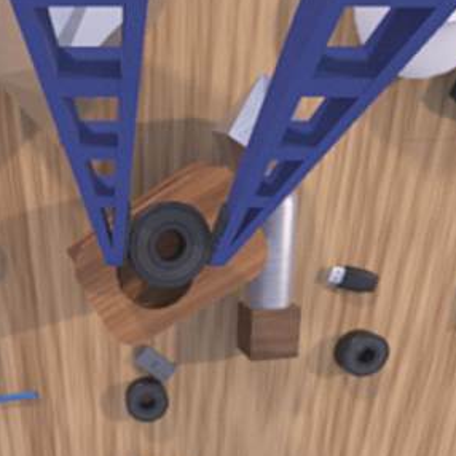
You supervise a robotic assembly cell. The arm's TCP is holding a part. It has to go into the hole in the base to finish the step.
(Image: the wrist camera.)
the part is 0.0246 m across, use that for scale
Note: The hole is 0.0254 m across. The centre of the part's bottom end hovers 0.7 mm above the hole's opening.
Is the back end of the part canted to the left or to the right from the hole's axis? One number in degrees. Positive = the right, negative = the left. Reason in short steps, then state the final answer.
Leading end at (163, 243)
10 mm back along its center line: (170, 245)
If it were straight, that would be at (168, 245)
The difference has a component of 1.6 px to the right
At about 3.37 px/mm, that's 1.6 / 3.37 = 0.5 mm
Its back end leans asin(0.5 / 10) = 3° that way, so its leading end points to the left
Answer: 3
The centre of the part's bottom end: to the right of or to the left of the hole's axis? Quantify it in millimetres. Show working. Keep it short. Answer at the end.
Leading end at (163, 243), hole at (155, 271)
Gap along the axis ≈ 0.7 mm
Pushed straight in, it lands at (163, 243)
Its miss has a component of 6.2 px to the right
Scale that way ≈ 3.09 px/mm
Offset = 6.2 / 3.09 = 2.0 mm
Answer: right, 2.0 mm
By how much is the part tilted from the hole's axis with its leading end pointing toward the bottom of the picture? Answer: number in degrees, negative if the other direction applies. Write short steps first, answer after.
Leading end at (163, 243)
10 mm back along its center line: (170, 245)
If it were straight, that would be at (168, 245)
The difference has a component of 0.0 px toward the top of the picture
At about 3.51 px/mm, that's 0.0 / 3.51 = 0.0 mm
Its back end leans asin(0.0 / 10) = 0° that way
Answer: 0
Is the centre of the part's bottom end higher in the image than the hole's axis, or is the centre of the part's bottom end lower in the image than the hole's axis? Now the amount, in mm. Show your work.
Leading end at (163, 243), hole at (155, 271)
Gap along the axis ≈ 0.7 mm
Pushed straight in, it lands at (163, 243)
Its miss has a component of 28.5 px toward the top of the picture
Scale that way ≈ 3.18 px/mm
Offset = 28.5 / 3.18 = 9.0 mm
Answer: higher, 9.0 mm
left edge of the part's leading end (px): (125, 243)
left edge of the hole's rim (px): (117, 271)
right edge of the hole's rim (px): (194, 271)
